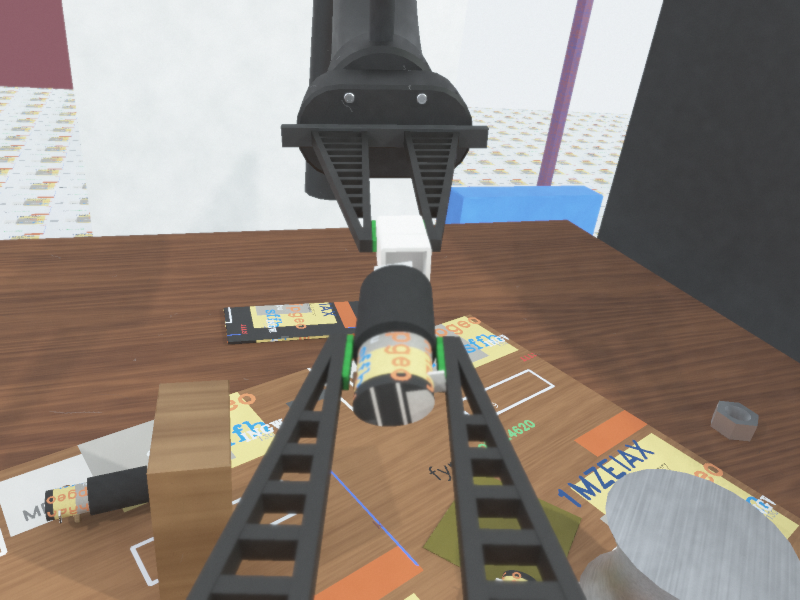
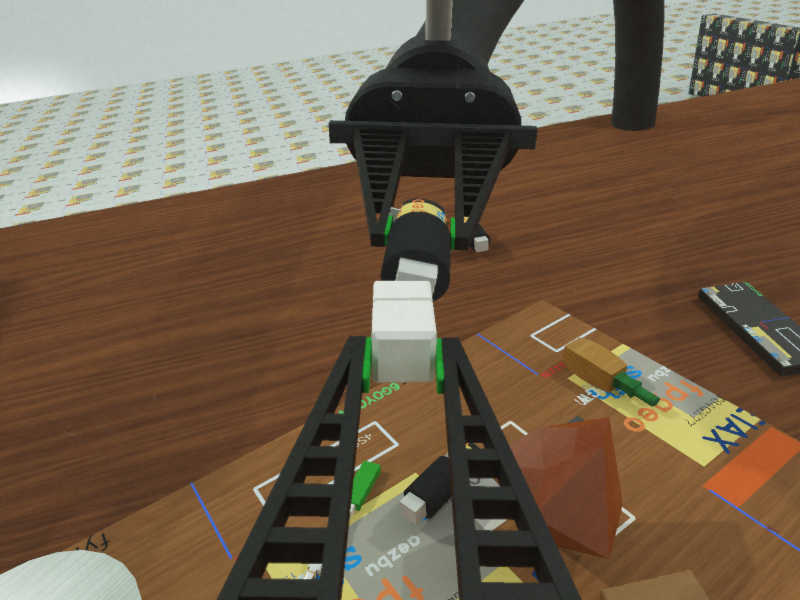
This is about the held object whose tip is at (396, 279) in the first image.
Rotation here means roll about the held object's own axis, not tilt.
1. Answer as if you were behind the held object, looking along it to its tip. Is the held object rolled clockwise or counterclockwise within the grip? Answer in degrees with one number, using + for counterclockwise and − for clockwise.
10.4

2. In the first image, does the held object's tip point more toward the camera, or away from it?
away

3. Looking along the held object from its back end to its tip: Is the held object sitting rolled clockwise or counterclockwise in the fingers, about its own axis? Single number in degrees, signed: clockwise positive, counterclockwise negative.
-10.4

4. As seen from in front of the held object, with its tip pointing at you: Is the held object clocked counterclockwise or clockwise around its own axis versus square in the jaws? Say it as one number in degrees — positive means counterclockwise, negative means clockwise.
-10.4

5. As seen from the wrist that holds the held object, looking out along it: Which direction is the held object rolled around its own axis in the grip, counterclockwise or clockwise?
counterclockwise
